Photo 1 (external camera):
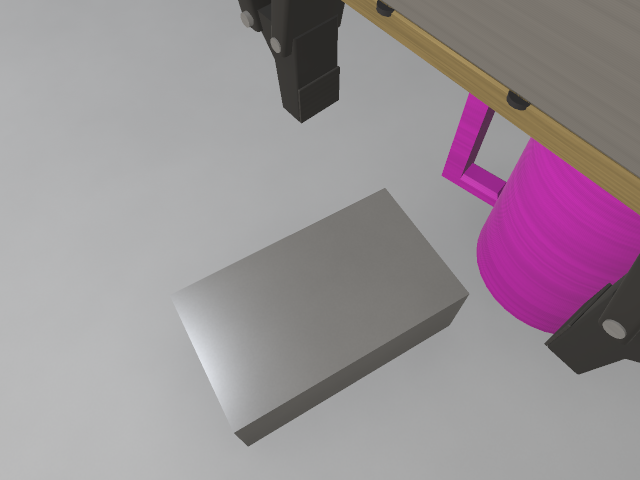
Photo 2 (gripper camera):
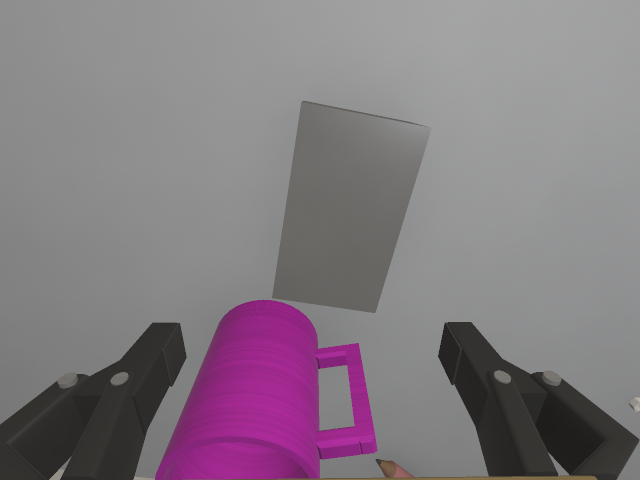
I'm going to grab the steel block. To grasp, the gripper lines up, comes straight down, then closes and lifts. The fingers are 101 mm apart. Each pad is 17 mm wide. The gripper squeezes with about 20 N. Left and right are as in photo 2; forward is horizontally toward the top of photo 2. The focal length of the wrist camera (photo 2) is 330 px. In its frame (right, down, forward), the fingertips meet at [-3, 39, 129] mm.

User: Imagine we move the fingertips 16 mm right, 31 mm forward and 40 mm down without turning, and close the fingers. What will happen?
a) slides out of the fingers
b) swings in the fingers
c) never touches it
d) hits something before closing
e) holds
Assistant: c

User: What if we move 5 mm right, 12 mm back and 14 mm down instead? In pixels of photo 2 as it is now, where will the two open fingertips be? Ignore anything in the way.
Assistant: [210, 340] and [436, 339]

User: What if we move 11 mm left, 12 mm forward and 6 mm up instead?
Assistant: [140, 324] and [420, 323]
